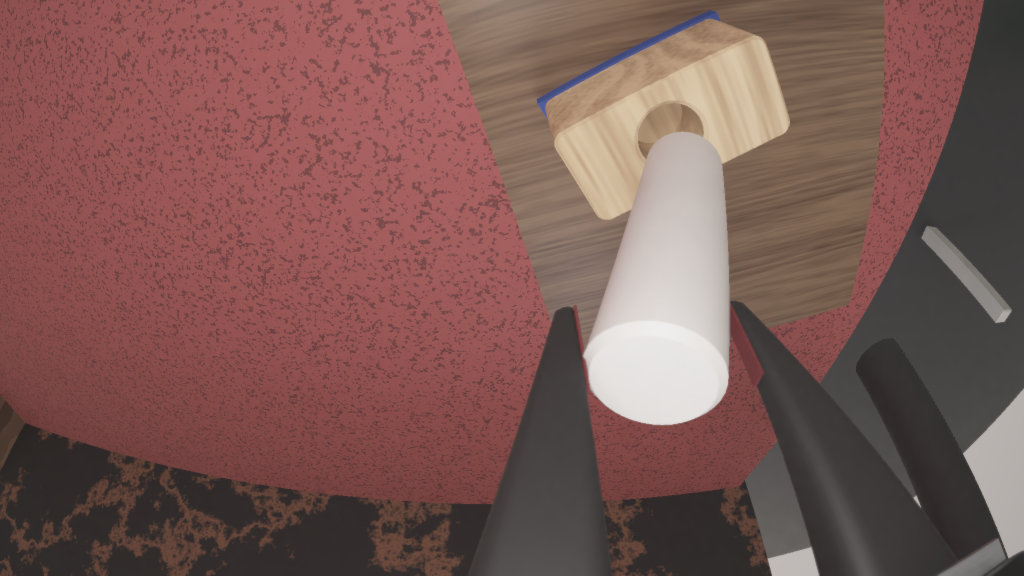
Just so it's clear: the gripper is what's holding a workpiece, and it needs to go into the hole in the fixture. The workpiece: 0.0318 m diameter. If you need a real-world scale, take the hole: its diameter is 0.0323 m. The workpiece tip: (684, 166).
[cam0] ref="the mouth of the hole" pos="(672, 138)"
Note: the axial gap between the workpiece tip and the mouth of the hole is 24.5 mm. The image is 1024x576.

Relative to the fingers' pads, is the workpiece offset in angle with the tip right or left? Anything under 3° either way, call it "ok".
Right

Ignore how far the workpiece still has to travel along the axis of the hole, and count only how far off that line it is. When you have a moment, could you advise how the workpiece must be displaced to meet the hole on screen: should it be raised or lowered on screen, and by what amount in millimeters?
Raised, 3.1 mm

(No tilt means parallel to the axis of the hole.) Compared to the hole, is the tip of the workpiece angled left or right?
Right.

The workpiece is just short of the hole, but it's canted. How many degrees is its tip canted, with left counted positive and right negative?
-22°
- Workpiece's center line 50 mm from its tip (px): (677, 226)
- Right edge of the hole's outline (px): (704, 140)
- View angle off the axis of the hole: 29°
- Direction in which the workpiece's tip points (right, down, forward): [0.35, -0.60, 0.72]
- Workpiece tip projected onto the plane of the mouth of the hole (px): (666, 144)
